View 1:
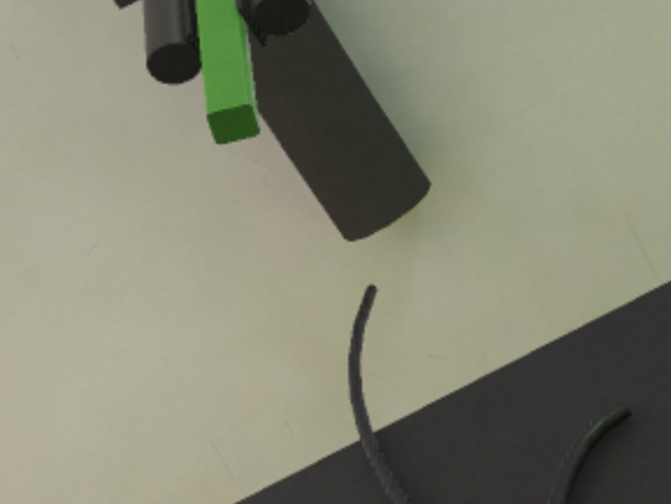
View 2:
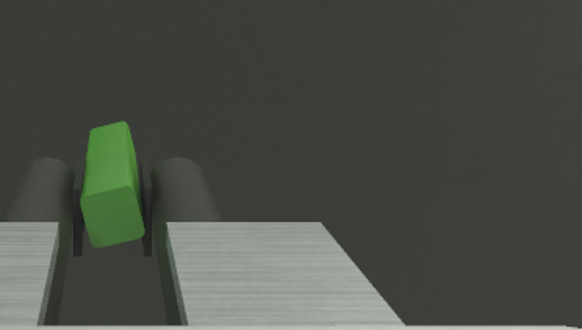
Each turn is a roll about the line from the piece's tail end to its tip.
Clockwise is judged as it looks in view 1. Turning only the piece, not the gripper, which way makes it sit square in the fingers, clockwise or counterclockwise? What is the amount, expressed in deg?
14.2 deg counterclockwise
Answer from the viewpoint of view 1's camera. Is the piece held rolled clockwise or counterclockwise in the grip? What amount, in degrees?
14.2 deg clockwise
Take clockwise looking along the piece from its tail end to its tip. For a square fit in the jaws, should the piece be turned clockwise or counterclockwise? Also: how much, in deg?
14.2 deg clockwise
